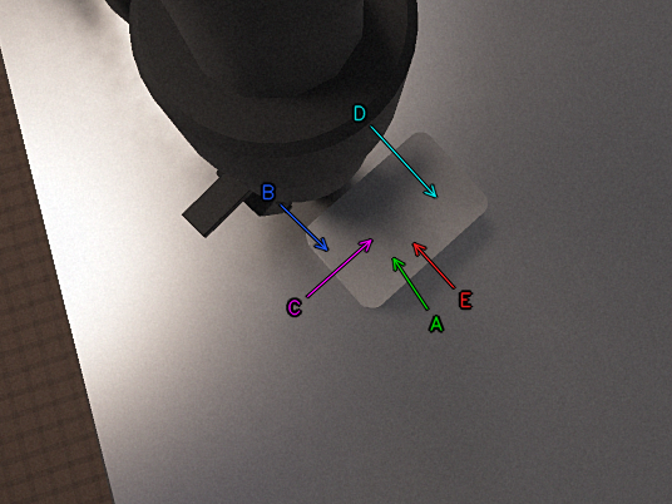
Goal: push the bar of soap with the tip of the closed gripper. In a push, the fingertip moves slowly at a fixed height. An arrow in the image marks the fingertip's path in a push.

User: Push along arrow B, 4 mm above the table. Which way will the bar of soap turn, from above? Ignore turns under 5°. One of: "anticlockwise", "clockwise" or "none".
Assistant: anticlockwise
